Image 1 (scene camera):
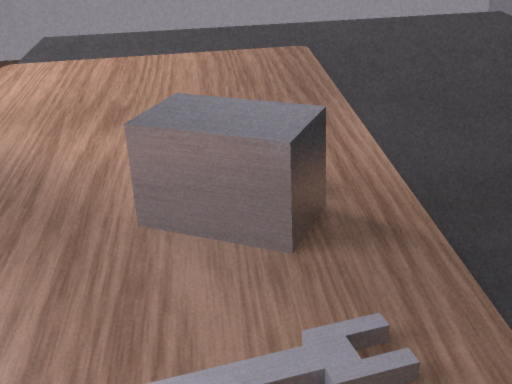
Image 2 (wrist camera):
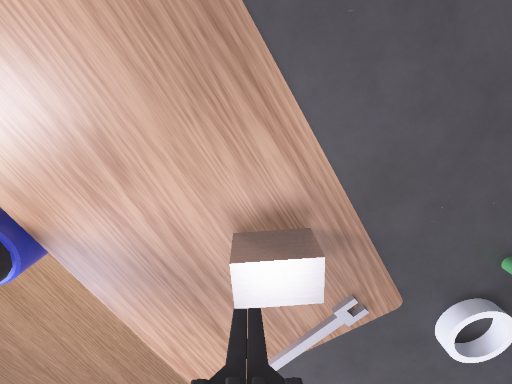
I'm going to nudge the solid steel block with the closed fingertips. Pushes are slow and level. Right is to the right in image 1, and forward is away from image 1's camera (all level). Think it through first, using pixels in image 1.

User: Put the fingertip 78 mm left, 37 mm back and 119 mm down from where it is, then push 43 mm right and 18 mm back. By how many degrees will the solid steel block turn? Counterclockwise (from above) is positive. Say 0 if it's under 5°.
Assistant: Center of mass: (230, 167)
Path: (104, 124) to (169, 132)
Looking along the push, its line passes 1 mm right of the center of mass.
That leaves almost no lever to turn it.
Answer: 0
